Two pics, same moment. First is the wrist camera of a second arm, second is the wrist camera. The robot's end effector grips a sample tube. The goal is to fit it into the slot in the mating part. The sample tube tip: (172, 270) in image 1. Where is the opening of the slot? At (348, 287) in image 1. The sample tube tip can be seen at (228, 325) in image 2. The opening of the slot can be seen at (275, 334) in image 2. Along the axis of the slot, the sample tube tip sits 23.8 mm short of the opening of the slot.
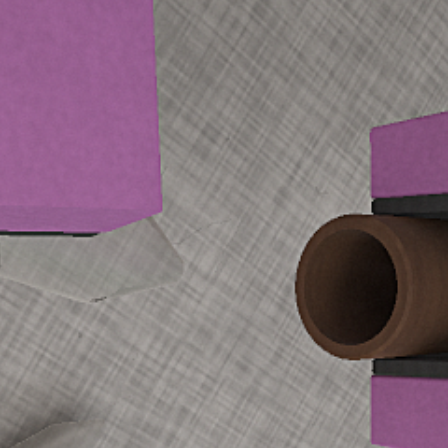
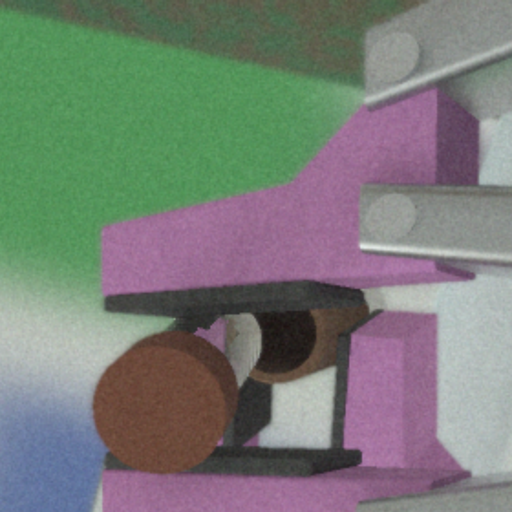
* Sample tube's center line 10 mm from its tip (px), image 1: (105, 244)
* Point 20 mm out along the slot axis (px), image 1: (226, 288)
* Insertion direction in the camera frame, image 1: [0.76, -0.04, 0.65]
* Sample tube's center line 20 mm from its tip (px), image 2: (202, 356)
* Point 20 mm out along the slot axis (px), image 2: (224, 347)
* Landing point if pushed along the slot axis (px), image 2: (289, 311)
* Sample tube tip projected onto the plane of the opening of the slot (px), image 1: (321, 270)
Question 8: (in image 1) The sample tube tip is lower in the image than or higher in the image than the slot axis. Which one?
Higher
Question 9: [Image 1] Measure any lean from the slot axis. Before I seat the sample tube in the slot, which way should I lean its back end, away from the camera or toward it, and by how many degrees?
Away from the camera, by 5 degrees.
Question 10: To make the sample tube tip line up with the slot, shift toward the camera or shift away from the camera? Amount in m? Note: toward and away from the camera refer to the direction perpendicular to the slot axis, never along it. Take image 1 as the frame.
Toward, 0.0040 m
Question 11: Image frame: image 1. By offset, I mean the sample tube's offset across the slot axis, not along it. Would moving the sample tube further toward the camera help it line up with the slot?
Yes
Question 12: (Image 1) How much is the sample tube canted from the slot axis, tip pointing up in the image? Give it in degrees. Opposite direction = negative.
-14
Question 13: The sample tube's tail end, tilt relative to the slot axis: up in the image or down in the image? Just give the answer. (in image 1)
Up
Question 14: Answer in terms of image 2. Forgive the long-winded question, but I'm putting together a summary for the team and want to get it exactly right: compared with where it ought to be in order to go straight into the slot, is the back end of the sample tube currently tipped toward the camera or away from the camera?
Toward
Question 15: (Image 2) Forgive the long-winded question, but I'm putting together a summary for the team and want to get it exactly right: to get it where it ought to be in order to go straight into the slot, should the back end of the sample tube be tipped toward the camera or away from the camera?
Away
